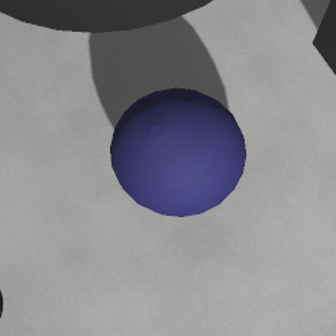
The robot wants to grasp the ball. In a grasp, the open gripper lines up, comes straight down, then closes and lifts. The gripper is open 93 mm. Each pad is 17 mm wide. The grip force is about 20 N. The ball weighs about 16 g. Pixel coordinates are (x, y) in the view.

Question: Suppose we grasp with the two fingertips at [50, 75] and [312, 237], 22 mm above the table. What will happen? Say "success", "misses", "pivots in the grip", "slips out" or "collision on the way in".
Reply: success
